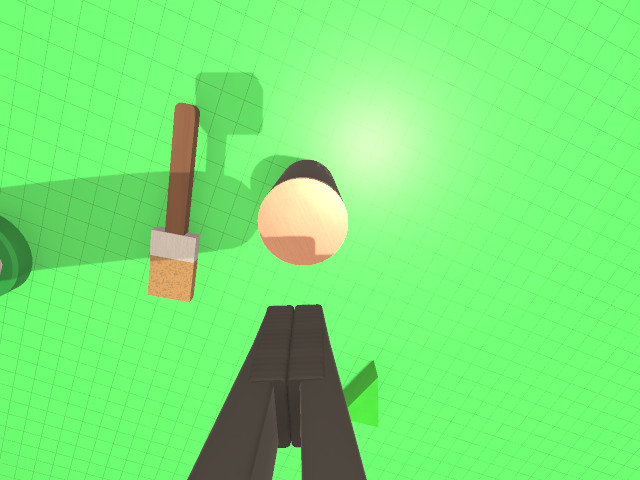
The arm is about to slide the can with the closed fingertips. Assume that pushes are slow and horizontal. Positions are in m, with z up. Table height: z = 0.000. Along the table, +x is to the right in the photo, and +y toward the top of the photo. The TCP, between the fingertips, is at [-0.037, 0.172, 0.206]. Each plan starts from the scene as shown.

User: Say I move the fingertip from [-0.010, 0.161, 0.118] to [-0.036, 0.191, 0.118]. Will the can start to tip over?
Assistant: Yes.

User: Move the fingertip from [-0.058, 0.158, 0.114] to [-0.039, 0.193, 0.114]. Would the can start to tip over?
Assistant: Yes.

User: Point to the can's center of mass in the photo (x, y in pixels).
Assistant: [305, 201]

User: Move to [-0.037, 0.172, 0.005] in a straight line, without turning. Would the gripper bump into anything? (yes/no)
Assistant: yes

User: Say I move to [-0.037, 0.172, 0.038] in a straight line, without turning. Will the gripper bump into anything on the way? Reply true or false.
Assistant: true
